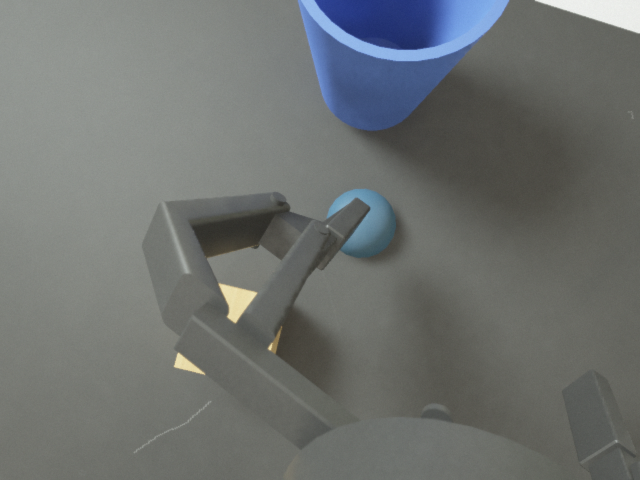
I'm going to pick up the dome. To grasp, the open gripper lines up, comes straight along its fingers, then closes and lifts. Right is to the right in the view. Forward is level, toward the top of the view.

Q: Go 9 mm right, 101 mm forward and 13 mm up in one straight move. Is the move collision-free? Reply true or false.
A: false
